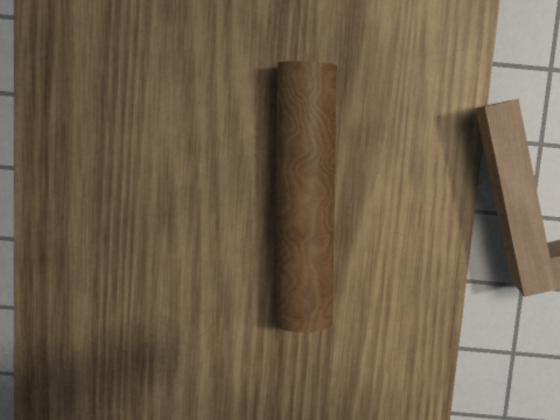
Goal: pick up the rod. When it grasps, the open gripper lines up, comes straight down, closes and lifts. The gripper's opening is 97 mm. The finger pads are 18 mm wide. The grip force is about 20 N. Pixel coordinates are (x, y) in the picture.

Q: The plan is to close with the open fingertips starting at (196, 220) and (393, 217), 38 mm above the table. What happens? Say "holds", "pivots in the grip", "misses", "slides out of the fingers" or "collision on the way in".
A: misses
